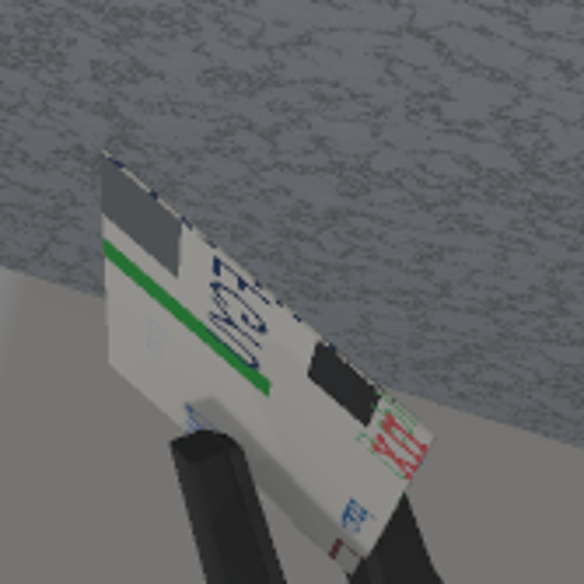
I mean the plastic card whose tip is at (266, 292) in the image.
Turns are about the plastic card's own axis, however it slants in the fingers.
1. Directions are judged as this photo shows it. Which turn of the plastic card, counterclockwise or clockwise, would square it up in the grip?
Clockwise
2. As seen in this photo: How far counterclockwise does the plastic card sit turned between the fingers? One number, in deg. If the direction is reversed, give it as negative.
27
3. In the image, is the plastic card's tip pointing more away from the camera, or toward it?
Toward
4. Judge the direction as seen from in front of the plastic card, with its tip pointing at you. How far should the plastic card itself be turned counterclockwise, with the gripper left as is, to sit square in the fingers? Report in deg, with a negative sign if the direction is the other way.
-27
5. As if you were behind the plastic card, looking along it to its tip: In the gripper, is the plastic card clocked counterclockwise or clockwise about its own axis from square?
Clockwise
